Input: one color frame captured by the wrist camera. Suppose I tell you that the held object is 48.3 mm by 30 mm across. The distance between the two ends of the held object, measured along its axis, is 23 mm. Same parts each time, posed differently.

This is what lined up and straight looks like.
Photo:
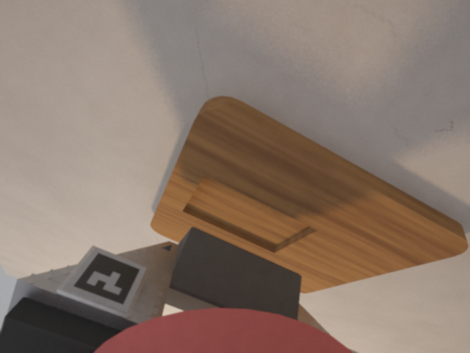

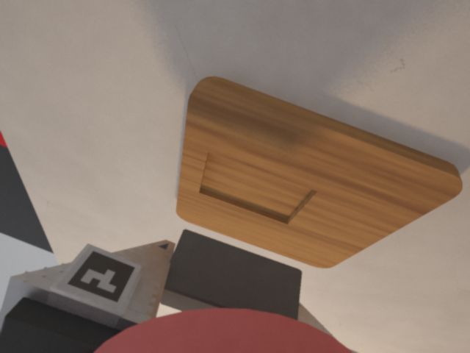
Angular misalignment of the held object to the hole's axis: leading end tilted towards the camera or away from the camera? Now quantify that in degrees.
0°
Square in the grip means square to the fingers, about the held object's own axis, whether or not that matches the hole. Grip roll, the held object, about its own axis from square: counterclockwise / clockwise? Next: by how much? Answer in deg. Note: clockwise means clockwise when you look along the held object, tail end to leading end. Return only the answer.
counterclockwise, 11°
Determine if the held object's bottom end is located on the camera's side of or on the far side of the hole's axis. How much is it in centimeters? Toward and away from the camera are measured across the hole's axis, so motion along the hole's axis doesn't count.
camera's side, 0.25 cm
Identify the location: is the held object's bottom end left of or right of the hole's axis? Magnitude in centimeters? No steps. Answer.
right, 0.04 cm
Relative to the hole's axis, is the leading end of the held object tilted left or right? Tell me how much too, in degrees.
0°
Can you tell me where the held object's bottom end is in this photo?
(234, 260)
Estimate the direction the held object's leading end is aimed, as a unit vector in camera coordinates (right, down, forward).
[0.25, -0.75, 0.61]
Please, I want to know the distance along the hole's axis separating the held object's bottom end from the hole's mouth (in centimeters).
3.90 cm

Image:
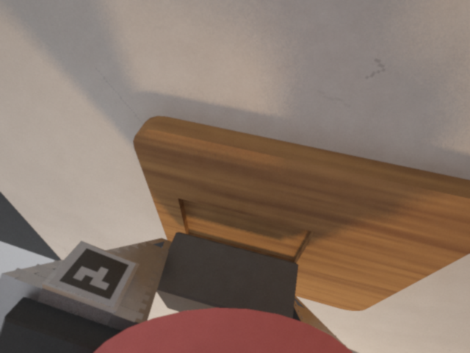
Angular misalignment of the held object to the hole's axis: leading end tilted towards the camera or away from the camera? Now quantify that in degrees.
0°
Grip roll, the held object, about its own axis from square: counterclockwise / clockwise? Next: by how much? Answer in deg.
counterclockwise, 22°
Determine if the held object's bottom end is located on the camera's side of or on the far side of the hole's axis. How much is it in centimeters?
far side, 0.31 cm
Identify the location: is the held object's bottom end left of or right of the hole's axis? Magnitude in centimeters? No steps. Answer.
left, 0.01 cm
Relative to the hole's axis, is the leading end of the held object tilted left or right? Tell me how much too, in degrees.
0°
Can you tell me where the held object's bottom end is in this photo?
(234, 260)
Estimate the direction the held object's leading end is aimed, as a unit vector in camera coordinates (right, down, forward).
[0.25, -0.75, 0.61]
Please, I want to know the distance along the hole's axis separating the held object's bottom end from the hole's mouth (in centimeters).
1.05 cm
